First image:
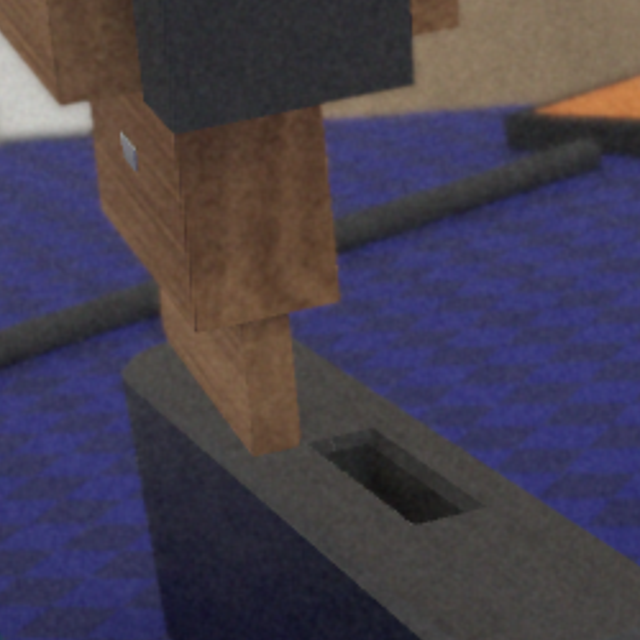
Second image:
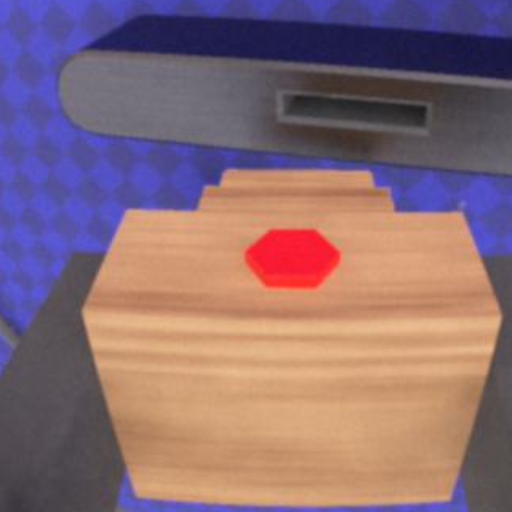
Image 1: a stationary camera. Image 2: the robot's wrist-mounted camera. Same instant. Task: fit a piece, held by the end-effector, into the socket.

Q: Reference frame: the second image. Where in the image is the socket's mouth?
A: (353, 112)
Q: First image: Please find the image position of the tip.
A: (230, 391)
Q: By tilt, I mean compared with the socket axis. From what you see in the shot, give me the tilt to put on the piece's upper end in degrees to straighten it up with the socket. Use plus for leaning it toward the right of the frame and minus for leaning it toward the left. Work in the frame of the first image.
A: -3°
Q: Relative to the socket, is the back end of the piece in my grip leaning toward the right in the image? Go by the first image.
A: Yes
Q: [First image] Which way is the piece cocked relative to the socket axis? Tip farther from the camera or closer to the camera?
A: Farther
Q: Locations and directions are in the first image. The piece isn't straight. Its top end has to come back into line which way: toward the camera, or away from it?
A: away
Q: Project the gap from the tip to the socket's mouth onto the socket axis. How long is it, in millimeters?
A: 7.9 mm
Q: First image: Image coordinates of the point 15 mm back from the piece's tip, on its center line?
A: (213, 235)
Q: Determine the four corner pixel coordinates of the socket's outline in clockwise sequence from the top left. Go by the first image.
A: (319, 443), (366, 432), (471, 507), (420, 519)
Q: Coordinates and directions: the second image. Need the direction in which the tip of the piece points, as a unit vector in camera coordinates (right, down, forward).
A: [0.00, -0.41, 0.91]
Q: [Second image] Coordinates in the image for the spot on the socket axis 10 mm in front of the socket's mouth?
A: (344, 135)
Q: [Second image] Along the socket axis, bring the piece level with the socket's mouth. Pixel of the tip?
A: (306, 160)
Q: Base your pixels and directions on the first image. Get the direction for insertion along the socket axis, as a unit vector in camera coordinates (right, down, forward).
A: [0.18, 0.97, 0.14]
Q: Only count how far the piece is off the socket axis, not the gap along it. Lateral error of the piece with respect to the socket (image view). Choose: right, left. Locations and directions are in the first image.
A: Left
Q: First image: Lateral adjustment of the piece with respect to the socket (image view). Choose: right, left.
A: Right
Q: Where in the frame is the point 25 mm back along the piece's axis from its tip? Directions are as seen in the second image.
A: (295, 263)
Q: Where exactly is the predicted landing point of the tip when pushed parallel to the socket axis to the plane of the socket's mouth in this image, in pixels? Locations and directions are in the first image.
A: (245, 477)
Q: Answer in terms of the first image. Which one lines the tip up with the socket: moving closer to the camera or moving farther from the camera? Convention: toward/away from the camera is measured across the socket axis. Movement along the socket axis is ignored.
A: Closer
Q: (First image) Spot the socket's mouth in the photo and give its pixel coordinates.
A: (391, 473)
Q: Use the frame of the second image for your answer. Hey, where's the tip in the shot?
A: (297, 180)
